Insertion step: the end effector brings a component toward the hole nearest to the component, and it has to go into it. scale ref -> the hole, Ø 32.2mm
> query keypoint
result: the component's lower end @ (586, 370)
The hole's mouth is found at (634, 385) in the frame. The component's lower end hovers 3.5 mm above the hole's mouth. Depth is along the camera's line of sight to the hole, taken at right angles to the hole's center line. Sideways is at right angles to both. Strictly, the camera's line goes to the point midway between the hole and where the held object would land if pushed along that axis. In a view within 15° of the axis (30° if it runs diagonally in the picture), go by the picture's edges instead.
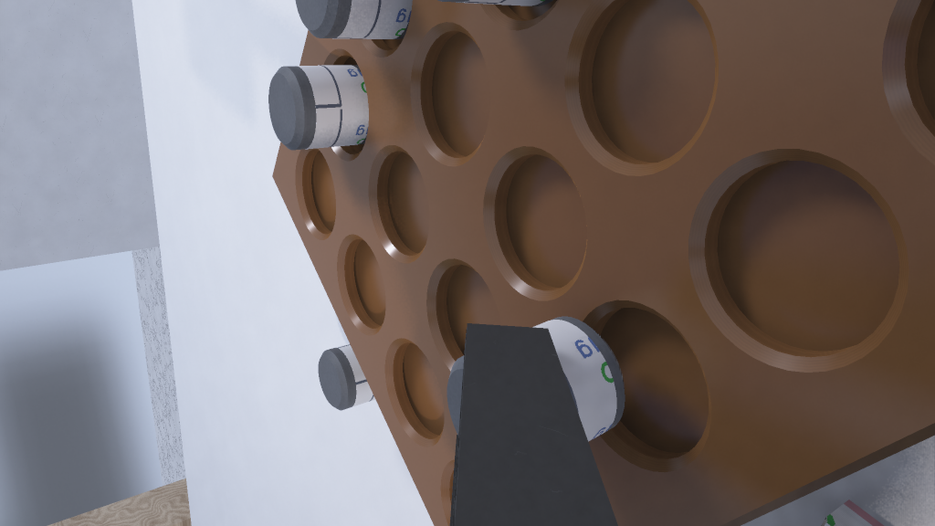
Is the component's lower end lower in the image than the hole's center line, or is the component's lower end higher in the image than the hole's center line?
higher
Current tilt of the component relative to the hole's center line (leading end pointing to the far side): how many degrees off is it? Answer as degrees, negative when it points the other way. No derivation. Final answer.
-5
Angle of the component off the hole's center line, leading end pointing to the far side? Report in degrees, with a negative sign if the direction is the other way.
-5
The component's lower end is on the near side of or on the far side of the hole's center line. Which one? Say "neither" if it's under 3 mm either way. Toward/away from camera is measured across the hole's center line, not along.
far side
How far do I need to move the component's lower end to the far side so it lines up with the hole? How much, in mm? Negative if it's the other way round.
-8.0
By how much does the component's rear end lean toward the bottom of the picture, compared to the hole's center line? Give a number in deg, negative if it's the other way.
4
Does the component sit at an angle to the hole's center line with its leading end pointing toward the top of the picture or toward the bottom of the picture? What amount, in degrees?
4° up
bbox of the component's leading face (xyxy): [552, 322, 624, 418]
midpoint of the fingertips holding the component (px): (498, 393)
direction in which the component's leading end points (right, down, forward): [0.82, -0.27, 0.51]
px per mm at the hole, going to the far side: 3.4
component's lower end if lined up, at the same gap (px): (623, 390)
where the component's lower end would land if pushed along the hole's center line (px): (597, 366)
